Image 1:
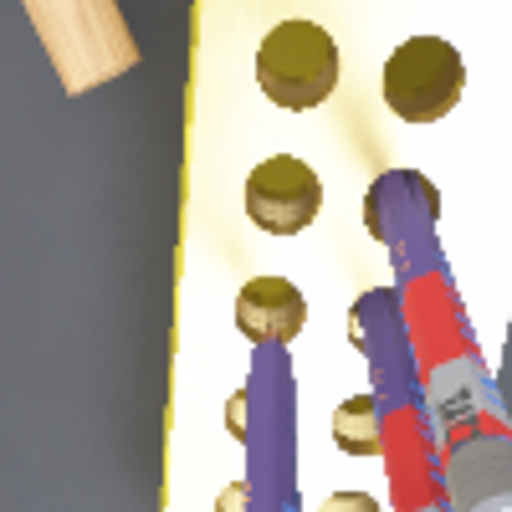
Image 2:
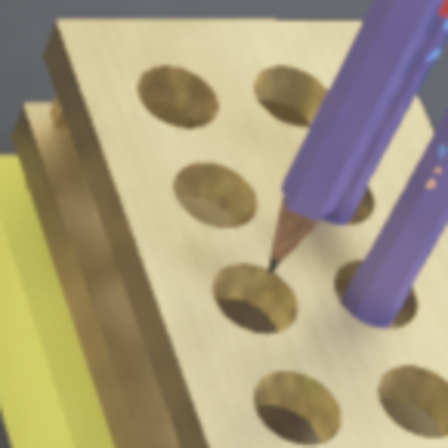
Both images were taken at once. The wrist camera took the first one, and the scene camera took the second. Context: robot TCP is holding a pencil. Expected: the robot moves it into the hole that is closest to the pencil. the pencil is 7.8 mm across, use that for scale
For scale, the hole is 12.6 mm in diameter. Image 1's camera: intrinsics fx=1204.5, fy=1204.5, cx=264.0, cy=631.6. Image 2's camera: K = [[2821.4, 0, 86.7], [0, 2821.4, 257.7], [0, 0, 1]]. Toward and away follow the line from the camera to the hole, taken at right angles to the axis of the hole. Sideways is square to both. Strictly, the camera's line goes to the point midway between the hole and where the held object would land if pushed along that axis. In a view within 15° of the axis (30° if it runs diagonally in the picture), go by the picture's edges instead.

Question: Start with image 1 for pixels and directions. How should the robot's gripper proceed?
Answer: It's lined up and straight, so push it straight in.
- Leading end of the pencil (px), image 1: (270,325)
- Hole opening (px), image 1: (270,311)
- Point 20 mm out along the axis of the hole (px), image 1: (270,360)
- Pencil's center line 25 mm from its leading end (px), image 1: (270,390)
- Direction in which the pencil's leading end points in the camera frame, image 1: [0.00, -0.58, 0.81]
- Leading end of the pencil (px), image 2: (269,271)
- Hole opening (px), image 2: (255,298)
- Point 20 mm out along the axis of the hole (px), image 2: (304,203)
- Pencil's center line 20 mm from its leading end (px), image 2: (319,174)
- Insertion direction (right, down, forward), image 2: [-0.28, 0.64, 0.72]
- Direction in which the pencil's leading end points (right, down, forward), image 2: [-0.28, 0.64, 0.72]
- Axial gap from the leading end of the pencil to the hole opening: 5.8 mm
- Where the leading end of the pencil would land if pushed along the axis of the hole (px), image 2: (255,298)
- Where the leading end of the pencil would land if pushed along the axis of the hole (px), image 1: (270,312)
